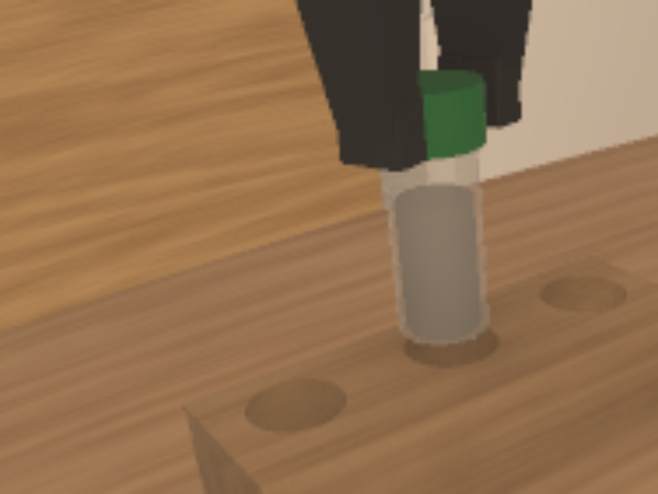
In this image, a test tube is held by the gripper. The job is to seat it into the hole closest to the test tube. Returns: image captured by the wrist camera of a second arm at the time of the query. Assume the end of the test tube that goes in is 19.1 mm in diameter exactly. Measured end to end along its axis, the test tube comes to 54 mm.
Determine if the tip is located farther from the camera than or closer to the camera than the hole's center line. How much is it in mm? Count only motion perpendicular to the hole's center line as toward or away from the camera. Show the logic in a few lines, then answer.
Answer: Tip at (444, 328), hole at (451, 344)
Gap along the axis ≈ 3.7 mm
Pushed straight in, it lands at (445, 343)
Its miss has a component of 1.2 px farther from the camera
Scale that way ≈ 2.12 px/mm
Offset = 1.2 / 2.12 = 0.6 mm
=> 0.6 mm farther

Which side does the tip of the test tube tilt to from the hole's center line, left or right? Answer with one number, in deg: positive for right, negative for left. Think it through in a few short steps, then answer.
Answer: Tip at (444, 328)
50 mm back along its center line: (426, 100)
If it were straight, that would be at (426, 100)
The difference has a component of 0.0 px left
At about 5.12 px/mm, that's 0.0 / 5.12 = 0.0 mm
Its back end leans asin(0.0 / 50) = 0° that way
=> 0

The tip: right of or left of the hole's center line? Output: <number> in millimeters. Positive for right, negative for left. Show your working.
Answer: Tip at (444, 328), hole at (451, 344)
Gap along the axis ≈ 3.7 mm
Pushed straight in, it lands at (445, 343)
Its miss has a component of 5.8 px left
Scale that way ≈ 4.62 px/mm
Offset = 5.8 / 4.62 = 1.3 mm
=> -1.3

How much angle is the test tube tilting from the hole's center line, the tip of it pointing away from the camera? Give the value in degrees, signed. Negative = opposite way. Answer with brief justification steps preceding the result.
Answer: If it were straight, the test tube would be seen about 64° from end-on
It's seen about 64° from end-on
Its back end leans 64 - 64 = 0°
=> 0

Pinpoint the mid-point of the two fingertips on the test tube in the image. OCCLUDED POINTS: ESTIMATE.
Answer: (435, 139)

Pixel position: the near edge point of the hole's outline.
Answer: (453, 366)

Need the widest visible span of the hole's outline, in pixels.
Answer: 95

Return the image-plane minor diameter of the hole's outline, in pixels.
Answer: 44

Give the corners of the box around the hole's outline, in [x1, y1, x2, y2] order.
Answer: [404, 322, 499, 367]

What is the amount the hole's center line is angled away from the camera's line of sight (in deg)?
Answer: 63

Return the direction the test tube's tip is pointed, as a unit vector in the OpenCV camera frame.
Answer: [0.06, 0.86, 0.50]

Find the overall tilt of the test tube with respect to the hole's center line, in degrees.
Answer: 0
